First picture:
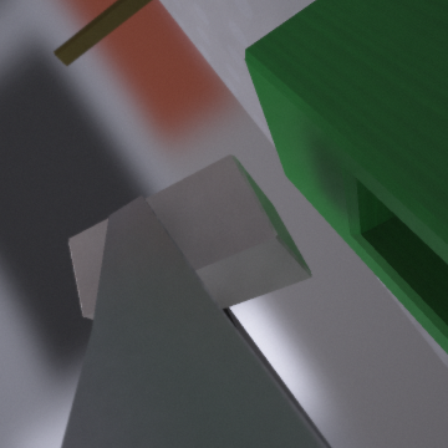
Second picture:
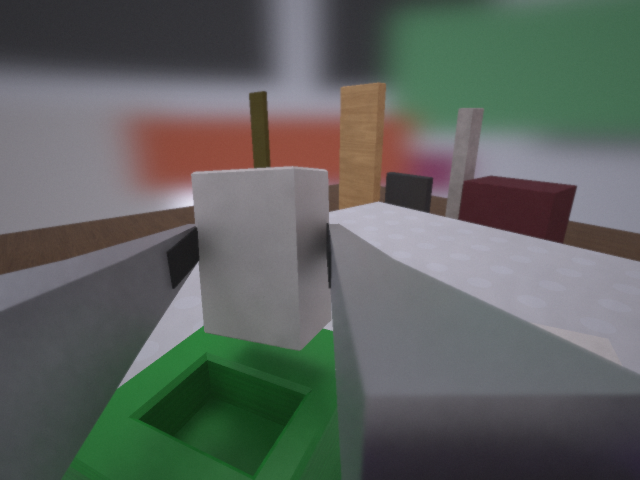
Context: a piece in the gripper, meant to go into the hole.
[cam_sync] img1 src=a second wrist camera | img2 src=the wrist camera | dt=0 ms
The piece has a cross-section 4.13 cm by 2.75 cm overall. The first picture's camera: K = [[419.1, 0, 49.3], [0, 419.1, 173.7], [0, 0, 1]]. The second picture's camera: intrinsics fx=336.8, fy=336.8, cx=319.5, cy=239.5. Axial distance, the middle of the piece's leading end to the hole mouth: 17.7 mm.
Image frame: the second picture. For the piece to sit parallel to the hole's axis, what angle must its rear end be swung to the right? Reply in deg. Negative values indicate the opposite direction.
-1
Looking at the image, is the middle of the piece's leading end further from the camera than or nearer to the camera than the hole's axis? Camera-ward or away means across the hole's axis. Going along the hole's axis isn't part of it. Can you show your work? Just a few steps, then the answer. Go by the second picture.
The second picture: leading end at (269, 327), hole at (225, 402)
The first picture: leading end at (275, 217), hole at (399, 259)
Let g be the gap along the axis, d the offset away from the second picture's camera, and s the offset to the right in the second picture
s ≈ 18.7 mm
In the second picture it looks 22.3 mm out along the axis: 0.73 g + 0.68 d - 0.06 s = 22.3
In the first picture it looks 17.5 mm out along the axis: 0.98 g + 0.17 d - 0.13 s = 17.5
Solving: g = 17.6 mm, d = 15.5 mm
So: Further
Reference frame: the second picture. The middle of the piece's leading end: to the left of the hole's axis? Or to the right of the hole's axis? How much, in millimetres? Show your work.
Leading end at (269, 327), hole at (225, 402)
Gap along the axis ≈ 17.7 mm
Pushed straight in, it lands at (272, 364)
Its miss has a component of 50.3 px to the right
Scale that way ≈ 2.69 px/mm
Offset = 50.3 / 2.69 = 18.7 mm
So: 18.7 mm right
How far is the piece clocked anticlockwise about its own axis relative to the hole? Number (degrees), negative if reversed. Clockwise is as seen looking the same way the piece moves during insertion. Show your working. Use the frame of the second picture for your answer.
Across its leading end, its midline runs from (229, 321) to (315, 335)
Matched to the hole, that would run from (229, 320) to (315, 335)
So it's rolled about 1° anticlockwise
So: 1
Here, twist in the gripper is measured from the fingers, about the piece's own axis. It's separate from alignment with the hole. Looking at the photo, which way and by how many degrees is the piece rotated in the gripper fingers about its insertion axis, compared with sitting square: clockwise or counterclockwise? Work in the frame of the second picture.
clockwise, 24°
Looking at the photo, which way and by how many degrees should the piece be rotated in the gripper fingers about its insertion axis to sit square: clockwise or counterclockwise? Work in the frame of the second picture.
counterclockwise, 24°
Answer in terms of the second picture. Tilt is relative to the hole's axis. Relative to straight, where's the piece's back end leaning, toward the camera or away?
It's leaning away from the camera.
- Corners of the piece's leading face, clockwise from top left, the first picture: (235, 156), (273, 205), (312, 273), (277, 234)
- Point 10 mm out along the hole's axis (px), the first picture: (361, 277)
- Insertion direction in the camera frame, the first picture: [0.79, -0.56, -0.27]
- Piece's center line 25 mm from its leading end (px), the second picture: (266, 265)
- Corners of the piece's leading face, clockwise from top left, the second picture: (207, 333), (247, 310), (328, 322), (299, 351)
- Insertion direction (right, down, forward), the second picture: [0.00, 0.94, 0.33]
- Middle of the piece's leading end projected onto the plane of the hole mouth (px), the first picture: (332, 184)
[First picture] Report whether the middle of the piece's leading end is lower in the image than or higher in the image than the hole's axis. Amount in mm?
24.1 mm higher
